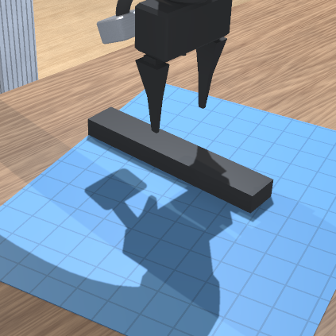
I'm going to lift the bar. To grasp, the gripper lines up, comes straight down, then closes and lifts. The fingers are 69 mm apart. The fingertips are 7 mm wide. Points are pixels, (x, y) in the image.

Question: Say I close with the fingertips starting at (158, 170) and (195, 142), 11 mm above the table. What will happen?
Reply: It's held firmly, and lifts cleanly.
